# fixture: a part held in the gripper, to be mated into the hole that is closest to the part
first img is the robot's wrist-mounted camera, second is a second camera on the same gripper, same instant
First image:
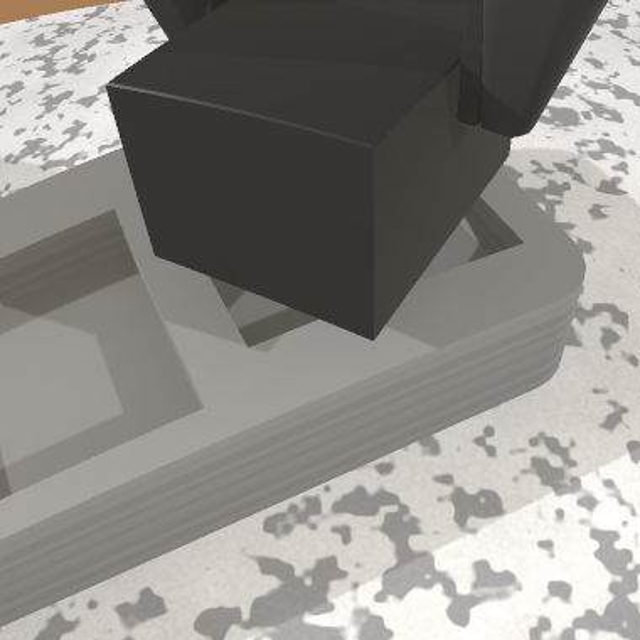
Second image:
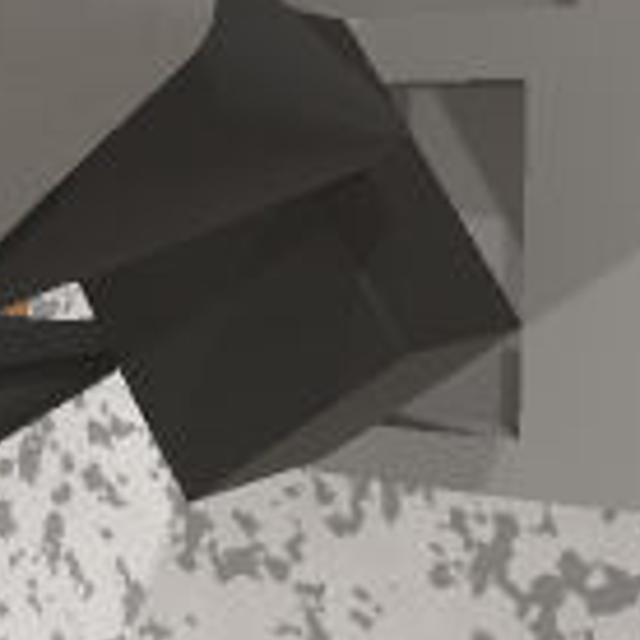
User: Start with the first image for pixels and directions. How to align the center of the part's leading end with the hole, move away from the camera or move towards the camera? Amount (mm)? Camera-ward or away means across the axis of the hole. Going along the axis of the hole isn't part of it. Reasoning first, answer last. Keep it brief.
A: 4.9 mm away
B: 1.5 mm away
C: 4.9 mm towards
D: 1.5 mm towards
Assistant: The first image: leading end at (343, 198), hole at (341, 220)
The second image: leading end at (333, 242), hole at (401, 255)
Let g be the gap along the axis, d the offset away from the first image's camera, and s the offset to the right in the first image
s ≈ 0.4 mm
In the first image it looks 3.0 mm out along the axis: 0.76 g + 0.65 d = 3.0
In the second image it looks 7.9 mm out along the axis: 0.5 g - 0.76 d + 0.41 s = 7.9
Solving: g = 8.1 mm, d = -4.9 mm
Final answer: A
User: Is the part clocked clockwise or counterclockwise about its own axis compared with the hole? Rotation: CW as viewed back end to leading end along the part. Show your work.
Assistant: Across its leading end, its midline runs from (246, 168) to (451, 235)
Matched to the hole, that would run from (295, 142) to (400, 269)
So it's rolled about 34° counterclockwise
Final answer: counterclockwise
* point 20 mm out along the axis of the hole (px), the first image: (333, 106)
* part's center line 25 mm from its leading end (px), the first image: (335, 32)
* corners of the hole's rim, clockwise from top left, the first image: (172, 209), (412, 129), (524, 243), (248, 348)
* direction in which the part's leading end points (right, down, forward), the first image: [0.05, 0.49, 0.87]
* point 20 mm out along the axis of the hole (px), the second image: (309, 260)
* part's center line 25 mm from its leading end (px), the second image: (199, 251)
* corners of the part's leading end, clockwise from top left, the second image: (173, 171), (347, 20), (525, 326), (324, 459)
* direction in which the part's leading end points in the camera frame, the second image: [0.41, -0.01, 0.91]
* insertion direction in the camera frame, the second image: [0.41, 0.01, 0.91]
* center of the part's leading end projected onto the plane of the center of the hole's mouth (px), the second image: (369, 241)
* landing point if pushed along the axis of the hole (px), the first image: (346, 242)
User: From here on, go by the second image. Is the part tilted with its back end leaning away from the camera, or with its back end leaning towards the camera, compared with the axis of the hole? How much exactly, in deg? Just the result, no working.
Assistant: 0°
